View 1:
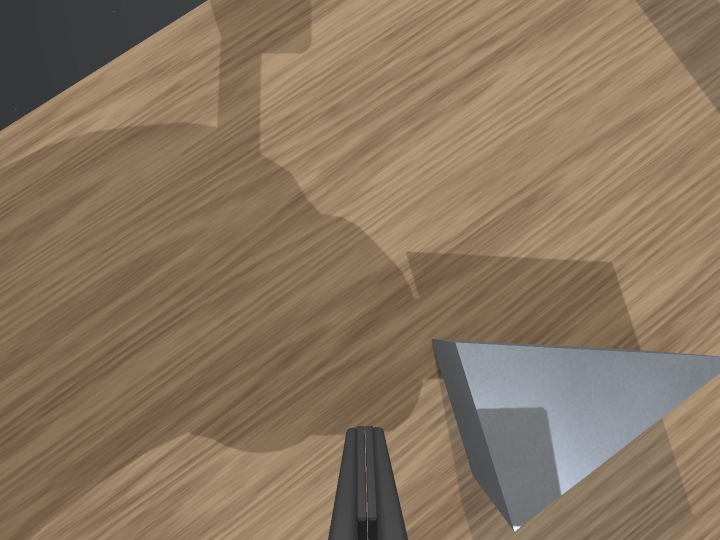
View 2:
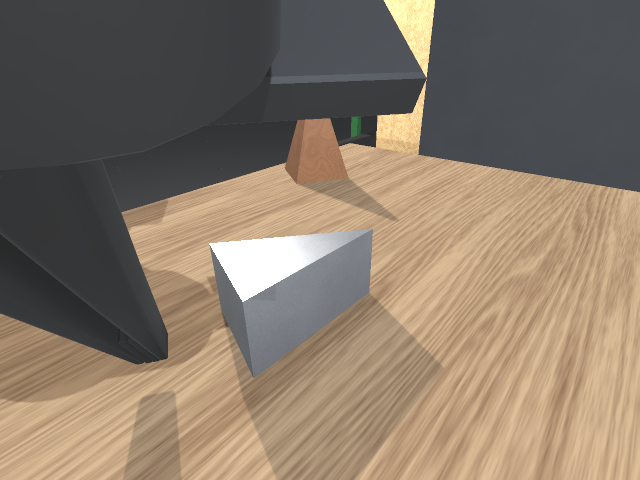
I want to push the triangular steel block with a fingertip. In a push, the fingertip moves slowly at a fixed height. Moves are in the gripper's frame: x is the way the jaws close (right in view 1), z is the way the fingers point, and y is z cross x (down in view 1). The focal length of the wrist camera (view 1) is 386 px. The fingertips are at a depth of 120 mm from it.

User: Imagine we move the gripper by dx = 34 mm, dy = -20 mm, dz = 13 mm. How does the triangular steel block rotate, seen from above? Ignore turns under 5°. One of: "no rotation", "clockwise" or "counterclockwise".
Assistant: clockwise

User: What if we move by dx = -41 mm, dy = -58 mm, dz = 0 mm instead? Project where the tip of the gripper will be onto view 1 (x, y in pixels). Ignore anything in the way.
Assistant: [195, 272]

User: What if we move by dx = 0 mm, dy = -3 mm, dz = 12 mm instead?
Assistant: [364, 400]
